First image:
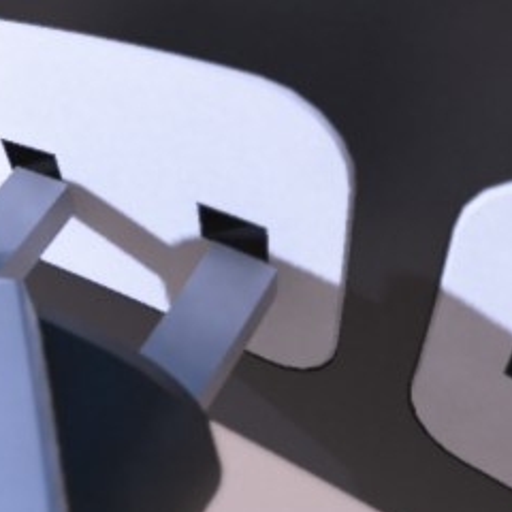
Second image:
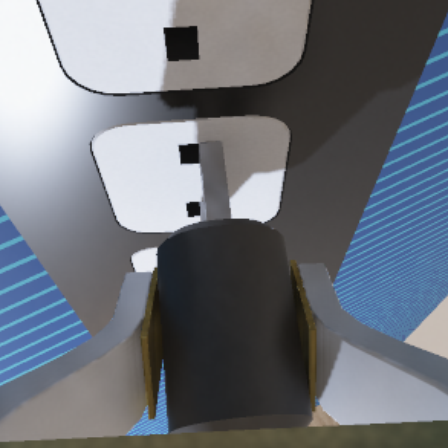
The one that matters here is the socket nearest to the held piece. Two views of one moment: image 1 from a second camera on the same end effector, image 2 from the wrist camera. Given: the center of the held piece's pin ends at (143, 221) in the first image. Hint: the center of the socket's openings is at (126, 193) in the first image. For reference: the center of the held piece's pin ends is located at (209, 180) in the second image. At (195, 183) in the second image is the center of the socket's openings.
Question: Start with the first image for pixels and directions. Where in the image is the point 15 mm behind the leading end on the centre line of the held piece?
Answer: (55, 340)
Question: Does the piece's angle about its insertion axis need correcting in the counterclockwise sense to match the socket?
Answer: Yes.
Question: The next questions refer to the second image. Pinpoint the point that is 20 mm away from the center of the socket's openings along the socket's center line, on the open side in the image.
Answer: (200, 281)
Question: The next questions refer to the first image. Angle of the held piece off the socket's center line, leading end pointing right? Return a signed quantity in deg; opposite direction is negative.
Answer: -1.1
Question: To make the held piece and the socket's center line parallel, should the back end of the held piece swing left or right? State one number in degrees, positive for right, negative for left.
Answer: -1.1
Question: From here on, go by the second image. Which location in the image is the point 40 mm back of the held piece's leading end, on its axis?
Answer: (233, 391)
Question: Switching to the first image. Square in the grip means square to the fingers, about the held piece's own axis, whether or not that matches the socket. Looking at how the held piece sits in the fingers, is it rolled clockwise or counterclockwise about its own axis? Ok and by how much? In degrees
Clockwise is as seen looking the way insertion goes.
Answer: clockwise, 2.6°
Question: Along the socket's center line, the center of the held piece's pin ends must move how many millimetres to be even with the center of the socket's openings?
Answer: 0.2 mm
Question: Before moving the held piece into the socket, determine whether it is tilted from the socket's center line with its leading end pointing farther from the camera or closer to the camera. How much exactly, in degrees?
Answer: closer, 1.8°
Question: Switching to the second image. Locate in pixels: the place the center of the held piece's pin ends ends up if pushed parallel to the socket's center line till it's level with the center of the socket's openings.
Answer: (209, 179)
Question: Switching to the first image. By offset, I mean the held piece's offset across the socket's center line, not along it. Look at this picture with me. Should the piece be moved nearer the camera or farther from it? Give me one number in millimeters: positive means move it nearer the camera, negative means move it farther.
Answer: +1.6 mm
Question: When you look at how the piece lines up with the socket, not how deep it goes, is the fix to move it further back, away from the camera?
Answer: No
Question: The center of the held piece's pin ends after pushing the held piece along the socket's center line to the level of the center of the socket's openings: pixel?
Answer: (144, 219)
